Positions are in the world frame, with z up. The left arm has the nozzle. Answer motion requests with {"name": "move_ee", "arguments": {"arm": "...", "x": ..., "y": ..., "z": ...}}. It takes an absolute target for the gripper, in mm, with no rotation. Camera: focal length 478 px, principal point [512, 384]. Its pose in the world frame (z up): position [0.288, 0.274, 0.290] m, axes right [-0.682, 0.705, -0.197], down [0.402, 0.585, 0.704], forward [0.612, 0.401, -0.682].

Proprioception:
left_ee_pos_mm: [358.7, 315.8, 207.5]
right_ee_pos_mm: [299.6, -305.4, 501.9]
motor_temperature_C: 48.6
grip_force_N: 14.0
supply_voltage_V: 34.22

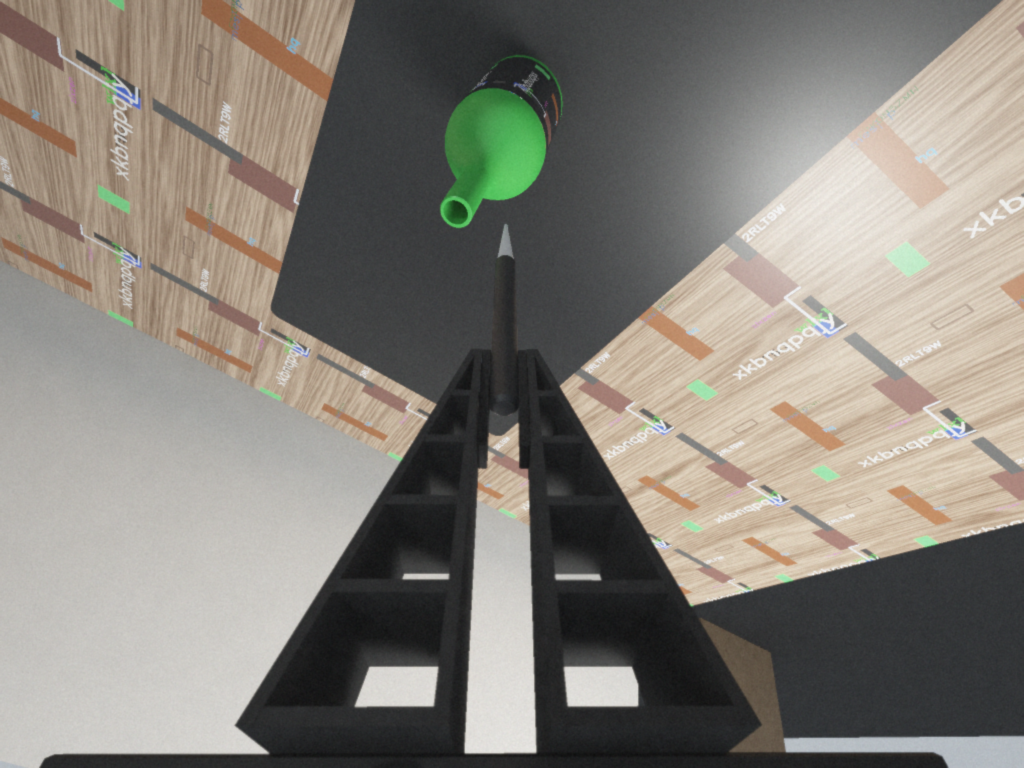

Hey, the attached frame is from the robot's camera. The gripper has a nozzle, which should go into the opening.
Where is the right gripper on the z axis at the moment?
501.9
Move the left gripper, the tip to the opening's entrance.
{"name": "move_ee", "arguments": {"arm": "left", "x": 371.4, "y": 300.7, "z": 204.0}}
